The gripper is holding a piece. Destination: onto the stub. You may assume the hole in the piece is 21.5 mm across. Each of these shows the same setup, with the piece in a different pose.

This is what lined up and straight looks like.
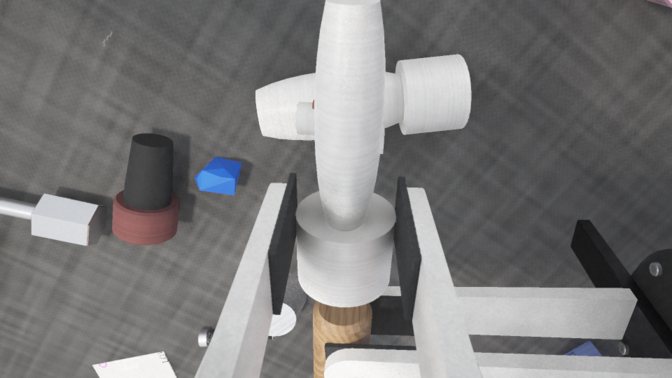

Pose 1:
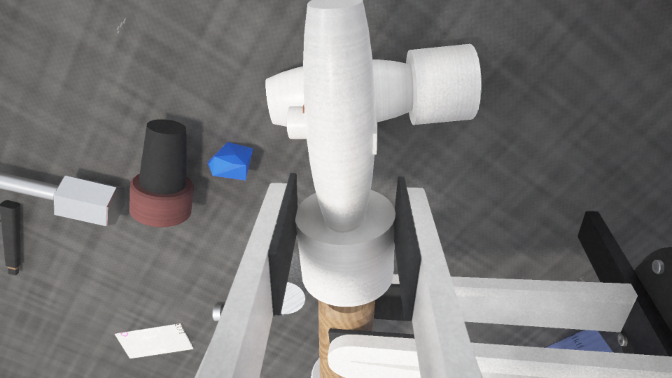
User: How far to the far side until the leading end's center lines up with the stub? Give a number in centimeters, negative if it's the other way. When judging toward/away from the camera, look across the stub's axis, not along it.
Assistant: +0.49
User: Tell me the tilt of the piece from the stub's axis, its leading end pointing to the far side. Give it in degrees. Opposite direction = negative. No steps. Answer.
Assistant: -2.3
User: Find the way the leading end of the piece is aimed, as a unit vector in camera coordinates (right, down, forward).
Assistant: [0.05, 0.85, 0.53]

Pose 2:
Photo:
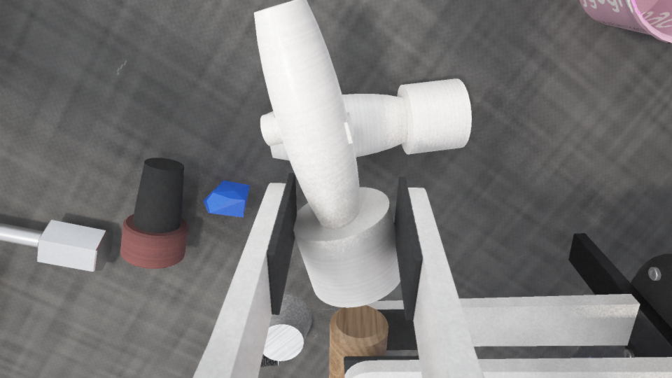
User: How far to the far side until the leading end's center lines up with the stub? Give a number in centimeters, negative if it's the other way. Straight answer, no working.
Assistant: +0.30
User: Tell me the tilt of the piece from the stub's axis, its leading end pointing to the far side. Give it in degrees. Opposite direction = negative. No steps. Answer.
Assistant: +1.8
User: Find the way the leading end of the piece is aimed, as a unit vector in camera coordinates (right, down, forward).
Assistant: [0.25, 0.87, 0.43]

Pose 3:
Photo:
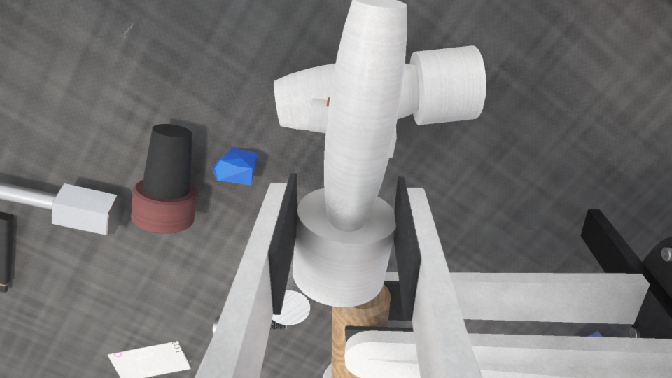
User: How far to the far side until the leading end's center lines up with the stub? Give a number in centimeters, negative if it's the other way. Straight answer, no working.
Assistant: +0.58
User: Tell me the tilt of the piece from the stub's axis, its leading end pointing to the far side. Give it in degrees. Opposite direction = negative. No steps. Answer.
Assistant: 0.0
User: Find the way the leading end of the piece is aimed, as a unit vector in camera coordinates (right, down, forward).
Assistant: [-0.11, 0.85, 0.51]

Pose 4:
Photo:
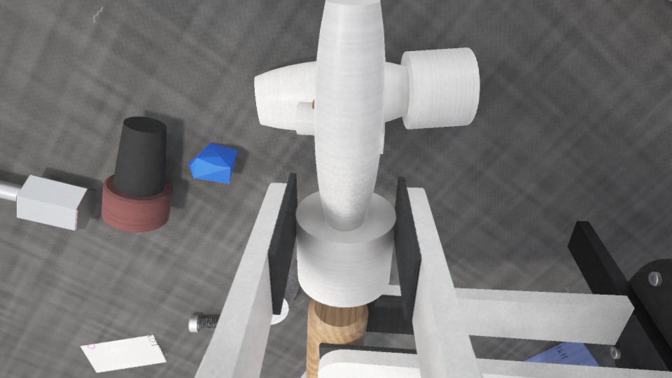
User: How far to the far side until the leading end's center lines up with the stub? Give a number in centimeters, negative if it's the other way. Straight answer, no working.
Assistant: -0.27
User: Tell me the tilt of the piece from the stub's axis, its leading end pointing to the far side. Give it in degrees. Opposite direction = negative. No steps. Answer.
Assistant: -3.1
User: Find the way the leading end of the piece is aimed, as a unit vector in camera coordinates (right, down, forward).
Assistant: [-0.02, 0.86, 0.51]

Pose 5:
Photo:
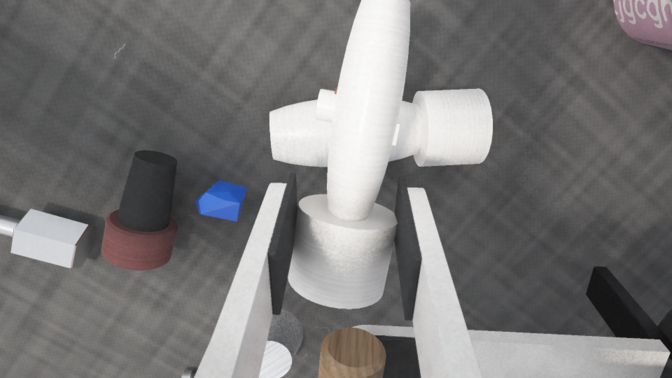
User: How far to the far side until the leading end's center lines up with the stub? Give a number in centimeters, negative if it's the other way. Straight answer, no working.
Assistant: -0.73
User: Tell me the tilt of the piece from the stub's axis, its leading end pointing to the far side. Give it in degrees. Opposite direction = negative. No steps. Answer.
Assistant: -8.8
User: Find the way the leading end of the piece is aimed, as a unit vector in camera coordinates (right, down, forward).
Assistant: [-0.16, 0.95, 0.27]

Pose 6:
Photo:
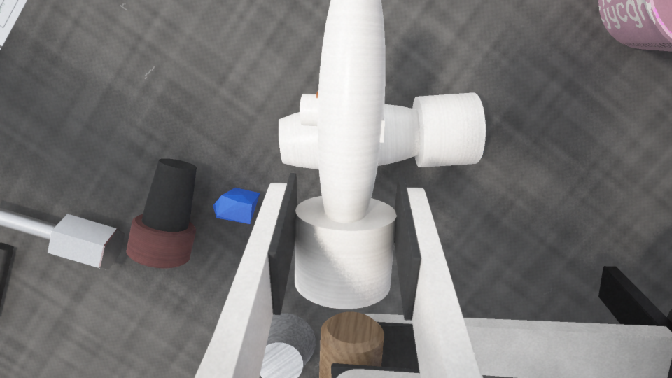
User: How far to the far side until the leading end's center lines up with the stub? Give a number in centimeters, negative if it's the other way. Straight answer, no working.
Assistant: -0.02
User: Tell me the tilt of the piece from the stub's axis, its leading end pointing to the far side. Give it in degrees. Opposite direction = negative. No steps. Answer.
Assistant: 0.0
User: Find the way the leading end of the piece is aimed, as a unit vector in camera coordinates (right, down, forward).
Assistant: [-0.04, 0.95, 0.31]

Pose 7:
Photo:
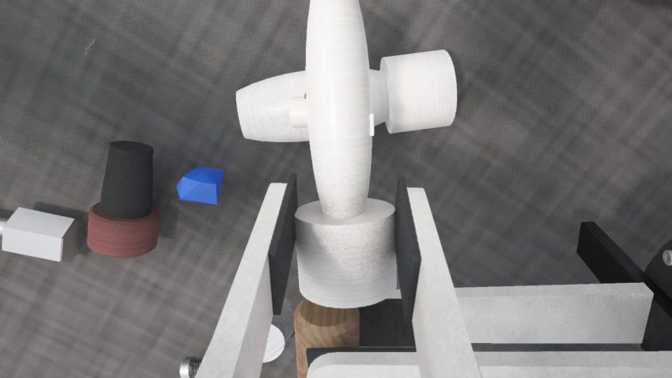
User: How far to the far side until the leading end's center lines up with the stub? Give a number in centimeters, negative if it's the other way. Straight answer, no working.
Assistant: -0.17
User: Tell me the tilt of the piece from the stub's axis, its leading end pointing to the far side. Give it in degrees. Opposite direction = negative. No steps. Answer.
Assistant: -10.4
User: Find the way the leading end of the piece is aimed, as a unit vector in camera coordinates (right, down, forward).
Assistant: [0.05, 0.97, 0.22]
